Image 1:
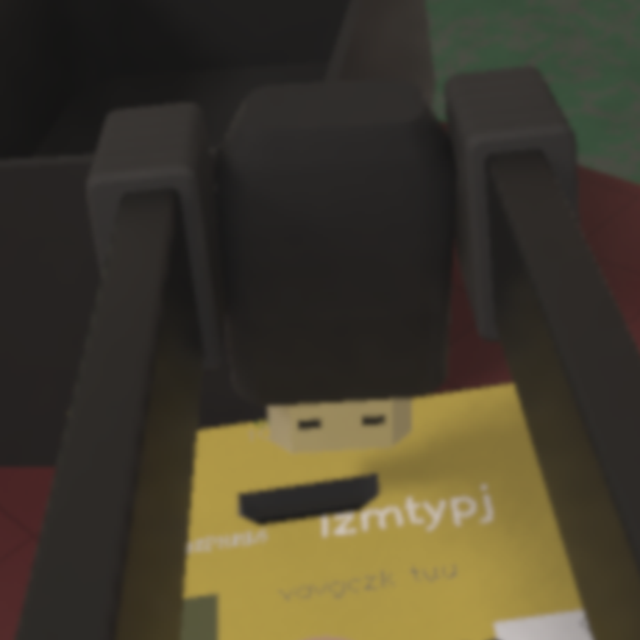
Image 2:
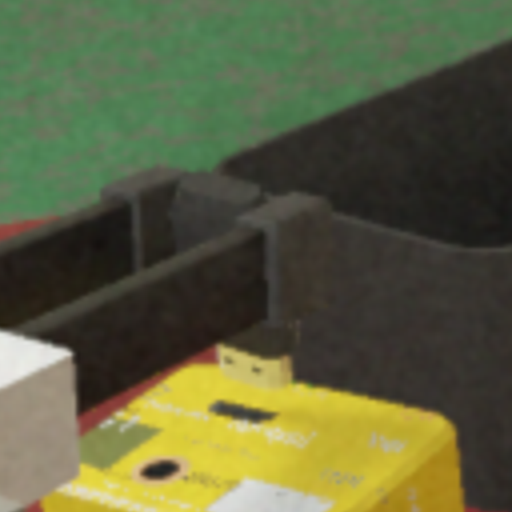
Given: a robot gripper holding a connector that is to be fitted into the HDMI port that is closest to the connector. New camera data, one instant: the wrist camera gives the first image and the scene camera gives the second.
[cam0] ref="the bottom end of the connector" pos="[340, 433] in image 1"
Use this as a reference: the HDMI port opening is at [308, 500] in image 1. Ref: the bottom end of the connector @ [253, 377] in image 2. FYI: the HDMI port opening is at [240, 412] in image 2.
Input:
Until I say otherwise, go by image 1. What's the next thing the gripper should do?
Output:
Tilt the connector's upper end 6.0° left and 9.9° away from the camera, pivoting on its bottom. Shift the connector 0.004 m left. Then push it straight in.
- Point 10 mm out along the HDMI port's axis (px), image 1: [293, 424]
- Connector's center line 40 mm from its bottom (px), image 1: [334, 107]
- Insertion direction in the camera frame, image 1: [0.15, 0.88, 0.44]
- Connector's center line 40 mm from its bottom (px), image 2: [220, 188]
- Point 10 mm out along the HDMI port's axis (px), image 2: [232, 363]
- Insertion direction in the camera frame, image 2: [0.13, 0.91, 0.38]
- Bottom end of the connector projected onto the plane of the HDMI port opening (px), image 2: [259, 417]
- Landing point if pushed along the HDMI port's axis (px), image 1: [351, 495]
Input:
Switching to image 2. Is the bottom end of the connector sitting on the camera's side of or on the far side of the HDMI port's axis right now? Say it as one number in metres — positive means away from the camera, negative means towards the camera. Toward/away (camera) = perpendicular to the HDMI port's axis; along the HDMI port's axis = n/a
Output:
-0.003
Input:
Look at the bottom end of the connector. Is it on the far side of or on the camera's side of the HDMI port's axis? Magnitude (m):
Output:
Camera's side, 0.003 m
